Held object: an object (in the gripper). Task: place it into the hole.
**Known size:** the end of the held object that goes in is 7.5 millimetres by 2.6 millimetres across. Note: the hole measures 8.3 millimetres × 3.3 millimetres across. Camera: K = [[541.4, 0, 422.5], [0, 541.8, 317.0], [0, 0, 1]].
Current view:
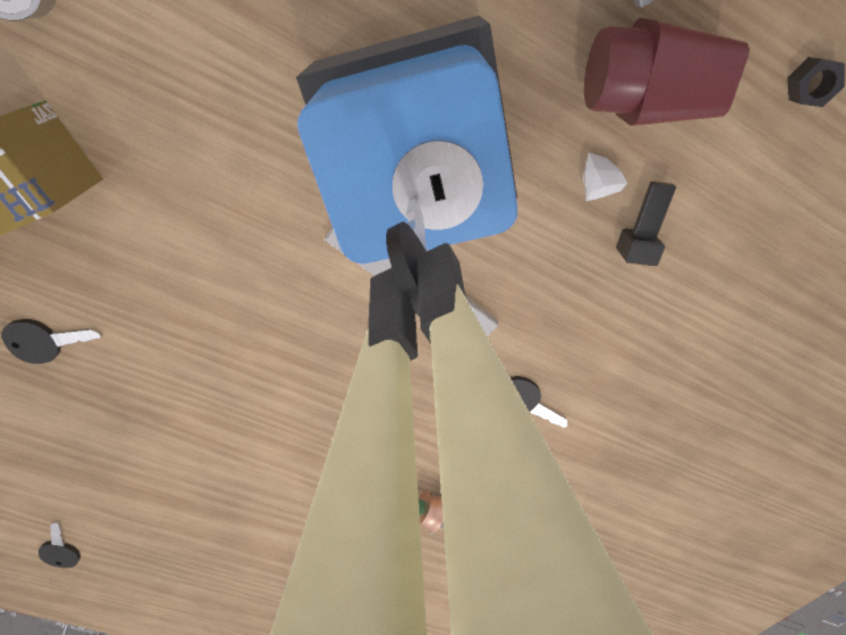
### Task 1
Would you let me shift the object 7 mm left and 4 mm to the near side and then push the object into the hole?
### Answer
Not yet. That move goes the wrong way. Swing the object's back end 2 deg left and 7 deg to the near side, pivoting on its tip. Turn it 14 deg clockwise, as seen from its back end. Shift the object 7 mm right and 4 mm to the near side. Then slide it straight in.
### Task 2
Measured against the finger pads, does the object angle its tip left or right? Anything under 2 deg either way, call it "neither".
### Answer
neither
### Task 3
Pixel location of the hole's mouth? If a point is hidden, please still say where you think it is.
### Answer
(437, 187)
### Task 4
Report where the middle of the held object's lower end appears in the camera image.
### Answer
(413, 203)
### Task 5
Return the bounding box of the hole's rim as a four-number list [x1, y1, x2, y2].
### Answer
[429, 172, 446, 201]
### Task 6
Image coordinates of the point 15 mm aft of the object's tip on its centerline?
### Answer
(415, 228)
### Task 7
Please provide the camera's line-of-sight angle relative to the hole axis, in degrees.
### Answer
19
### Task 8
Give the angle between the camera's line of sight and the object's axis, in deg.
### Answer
27
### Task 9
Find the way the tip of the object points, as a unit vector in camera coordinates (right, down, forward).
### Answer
[-0.05, -0.63, 0.77]
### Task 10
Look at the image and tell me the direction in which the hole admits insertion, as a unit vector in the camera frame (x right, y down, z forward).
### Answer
[-0.01, -0.54, 0.84]
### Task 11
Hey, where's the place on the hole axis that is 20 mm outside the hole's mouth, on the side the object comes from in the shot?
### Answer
(439, 212)
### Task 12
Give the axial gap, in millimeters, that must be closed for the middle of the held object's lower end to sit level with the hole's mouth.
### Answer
2 mm
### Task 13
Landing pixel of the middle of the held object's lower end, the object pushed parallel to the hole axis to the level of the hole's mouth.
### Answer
(413, 200)
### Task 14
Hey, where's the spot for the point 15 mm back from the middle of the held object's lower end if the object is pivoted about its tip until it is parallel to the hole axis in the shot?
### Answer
(412, 222)
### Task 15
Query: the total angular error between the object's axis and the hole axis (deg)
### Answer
7
